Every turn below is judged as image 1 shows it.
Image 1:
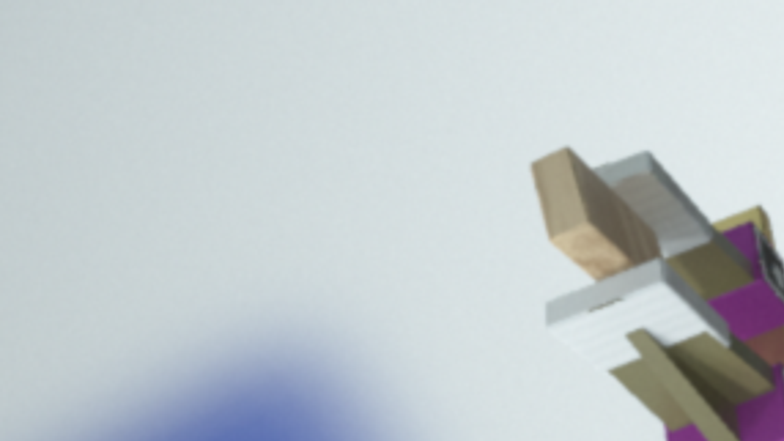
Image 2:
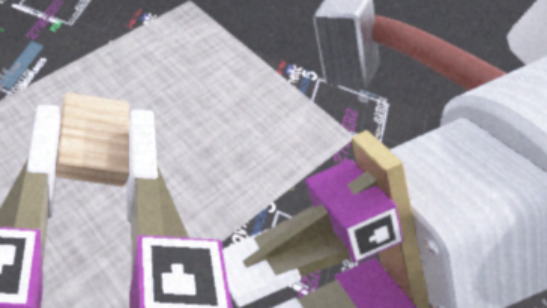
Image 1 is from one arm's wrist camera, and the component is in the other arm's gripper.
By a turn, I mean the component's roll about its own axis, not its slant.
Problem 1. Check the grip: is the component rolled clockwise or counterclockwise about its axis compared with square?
counterclockwise
